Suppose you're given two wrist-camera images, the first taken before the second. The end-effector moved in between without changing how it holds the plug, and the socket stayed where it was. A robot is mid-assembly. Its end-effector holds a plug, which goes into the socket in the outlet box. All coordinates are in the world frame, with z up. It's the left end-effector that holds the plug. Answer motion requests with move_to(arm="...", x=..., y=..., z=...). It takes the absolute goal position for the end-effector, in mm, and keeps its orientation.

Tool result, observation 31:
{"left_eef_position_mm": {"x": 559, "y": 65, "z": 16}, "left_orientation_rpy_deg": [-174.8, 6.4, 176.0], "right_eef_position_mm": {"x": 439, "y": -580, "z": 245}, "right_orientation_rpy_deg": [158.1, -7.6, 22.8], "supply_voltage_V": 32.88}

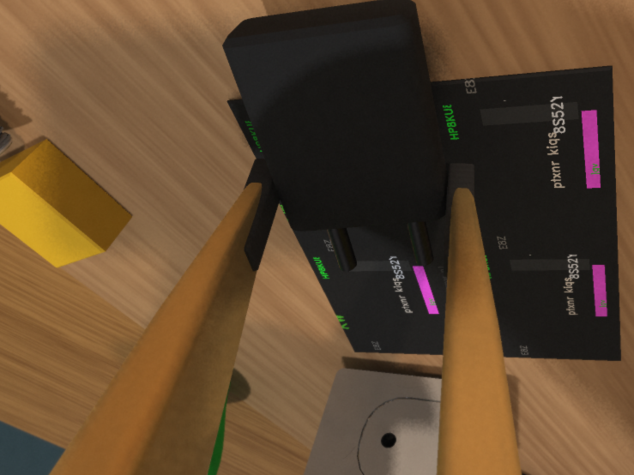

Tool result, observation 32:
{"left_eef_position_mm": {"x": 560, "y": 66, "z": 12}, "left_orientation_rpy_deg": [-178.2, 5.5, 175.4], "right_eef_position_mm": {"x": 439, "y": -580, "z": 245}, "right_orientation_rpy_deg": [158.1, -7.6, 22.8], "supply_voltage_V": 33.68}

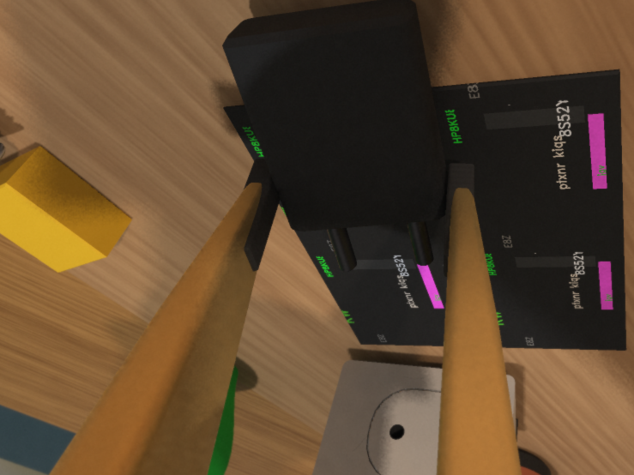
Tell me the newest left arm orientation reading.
[-178.2, 5.5, 175.4]
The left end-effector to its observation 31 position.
move_to(arm="left", x=559, y=65, z=16)
